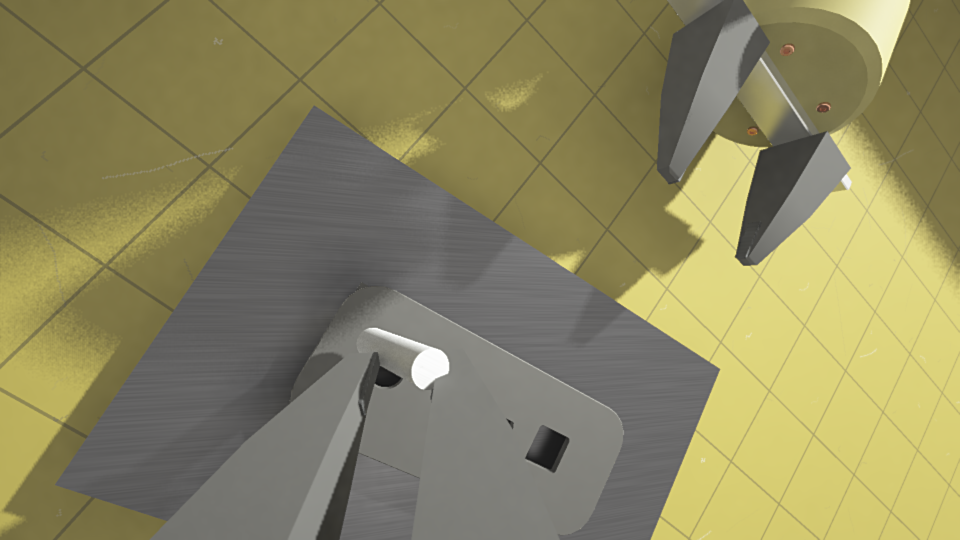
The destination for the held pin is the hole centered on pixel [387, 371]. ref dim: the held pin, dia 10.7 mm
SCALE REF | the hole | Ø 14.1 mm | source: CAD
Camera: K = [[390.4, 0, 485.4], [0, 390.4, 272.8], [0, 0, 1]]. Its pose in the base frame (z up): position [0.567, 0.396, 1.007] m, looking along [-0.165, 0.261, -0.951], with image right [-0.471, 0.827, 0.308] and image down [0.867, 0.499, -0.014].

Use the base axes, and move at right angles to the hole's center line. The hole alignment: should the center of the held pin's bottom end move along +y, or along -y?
+y
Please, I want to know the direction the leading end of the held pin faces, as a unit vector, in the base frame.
[0.13, -0.26, -0.96]
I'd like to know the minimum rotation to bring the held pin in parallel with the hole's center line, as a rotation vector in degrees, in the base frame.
[15, 8, 0]
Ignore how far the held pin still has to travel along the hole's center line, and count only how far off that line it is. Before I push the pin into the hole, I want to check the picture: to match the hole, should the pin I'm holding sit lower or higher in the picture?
lower
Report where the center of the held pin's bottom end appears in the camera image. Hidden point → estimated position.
[371, 342]
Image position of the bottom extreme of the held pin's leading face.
[371, 357]
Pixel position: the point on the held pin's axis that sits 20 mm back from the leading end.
[392, 352]
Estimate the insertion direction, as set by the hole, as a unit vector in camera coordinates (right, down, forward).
[-0.31, 0.01, 0.95]
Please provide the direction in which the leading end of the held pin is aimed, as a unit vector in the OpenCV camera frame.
[-0.57, 0.00, 0.82]
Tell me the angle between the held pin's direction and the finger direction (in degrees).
42
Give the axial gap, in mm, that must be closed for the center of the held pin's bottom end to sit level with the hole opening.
Unclear from nearly end-on: roughly 0 to 14 mm. A look from the side would help.
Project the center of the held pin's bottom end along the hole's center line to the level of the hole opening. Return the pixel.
[370, 338]
